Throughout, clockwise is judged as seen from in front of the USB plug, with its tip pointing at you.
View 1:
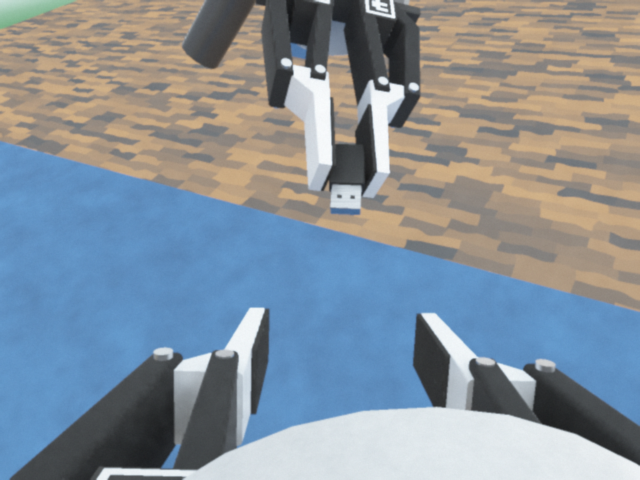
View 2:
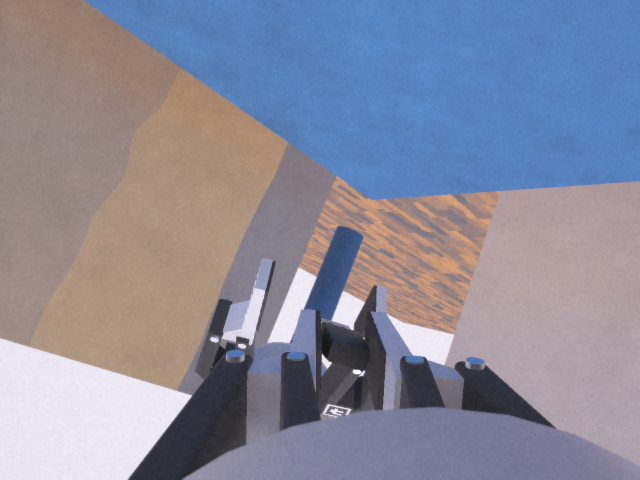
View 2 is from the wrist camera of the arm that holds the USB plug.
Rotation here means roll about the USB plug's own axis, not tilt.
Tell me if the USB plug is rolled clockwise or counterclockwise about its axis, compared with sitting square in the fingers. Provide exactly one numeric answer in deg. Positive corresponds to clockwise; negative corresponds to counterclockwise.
-16

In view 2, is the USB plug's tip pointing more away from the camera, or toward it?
Away

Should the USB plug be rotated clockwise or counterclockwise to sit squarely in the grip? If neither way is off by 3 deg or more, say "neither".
Clockwise
